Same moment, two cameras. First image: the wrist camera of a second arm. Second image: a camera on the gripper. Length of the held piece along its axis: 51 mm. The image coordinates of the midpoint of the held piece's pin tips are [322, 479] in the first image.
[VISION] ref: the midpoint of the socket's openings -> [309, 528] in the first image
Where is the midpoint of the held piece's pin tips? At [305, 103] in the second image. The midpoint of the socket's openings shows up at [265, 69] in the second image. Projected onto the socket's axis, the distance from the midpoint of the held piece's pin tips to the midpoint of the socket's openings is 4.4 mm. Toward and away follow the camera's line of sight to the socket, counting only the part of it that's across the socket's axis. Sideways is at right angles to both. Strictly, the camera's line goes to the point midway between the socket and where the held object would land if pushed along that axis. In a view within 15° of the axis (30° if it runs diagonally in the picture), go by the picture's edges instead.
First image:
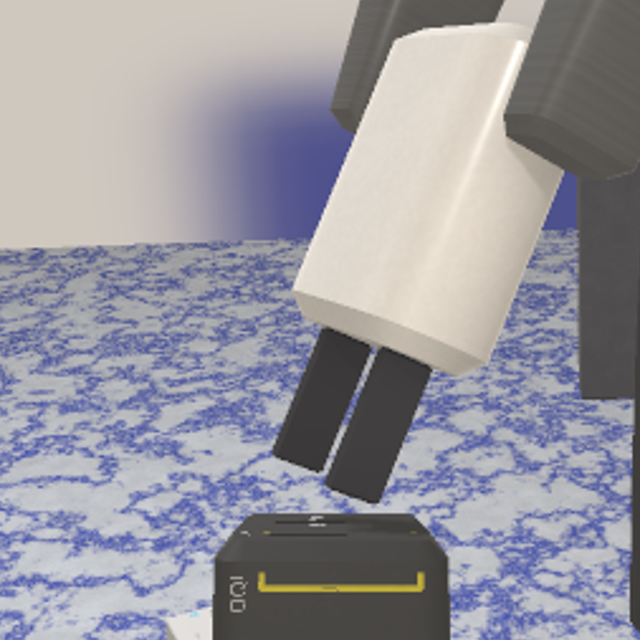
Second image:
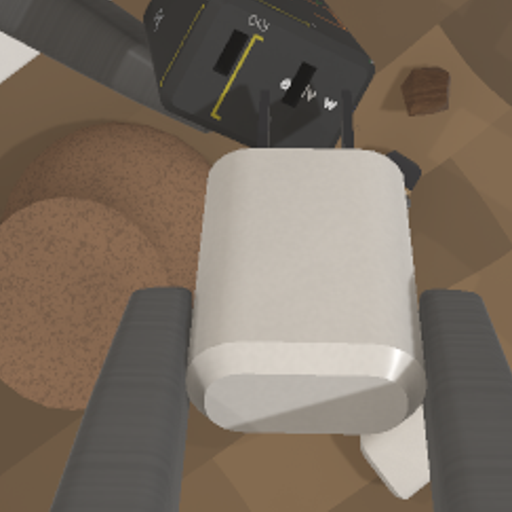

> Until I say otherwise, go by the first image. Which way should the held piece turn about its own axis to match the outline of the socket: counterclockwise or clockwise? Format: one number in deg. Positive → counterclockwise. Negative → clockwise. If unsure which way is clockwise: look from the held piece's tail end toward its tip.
-31
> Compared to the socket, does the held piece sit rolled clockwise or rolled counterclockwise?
Counterclockwise
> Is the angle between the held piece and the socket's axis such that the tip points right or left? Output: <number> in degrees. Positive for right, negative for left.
-22
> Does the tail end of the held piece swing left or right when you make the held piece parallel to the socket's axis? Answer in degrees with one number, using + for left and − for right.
22
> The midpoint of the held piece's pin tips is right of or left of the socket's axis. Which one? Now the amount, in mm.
1 mm right
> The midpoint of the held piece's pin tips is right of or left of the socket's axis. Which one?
Right
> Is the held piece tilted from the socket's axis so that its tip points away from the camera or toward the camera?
Away
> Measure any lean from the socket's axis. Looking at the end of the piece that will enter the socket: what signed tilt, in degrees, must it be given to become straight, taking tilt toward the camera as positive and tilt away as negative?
2°
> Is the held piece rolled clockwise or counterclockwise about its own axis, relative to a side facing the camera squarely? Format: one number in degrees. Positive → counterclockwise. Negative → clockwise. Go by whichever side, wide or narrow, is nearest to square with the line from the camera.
32
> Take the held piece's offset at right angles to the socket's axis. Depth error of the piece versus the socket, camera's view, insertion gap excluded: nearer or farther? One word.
farther
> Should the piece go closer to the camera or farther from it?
Closer
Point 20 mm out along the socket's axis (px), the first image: [309, 332]
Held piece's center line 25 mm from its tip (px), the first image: [408, 266]
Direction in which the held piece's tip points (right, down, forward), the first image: [-0.38, 0.92, -0.07]
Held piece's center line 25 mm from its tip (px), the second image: [305, 226]
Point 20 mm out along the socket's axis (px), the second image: [290, 118]
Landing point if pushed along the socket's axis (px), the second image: [299, 93]
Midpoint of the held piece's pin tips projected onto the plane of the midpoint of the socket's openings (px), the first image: [321, 521]
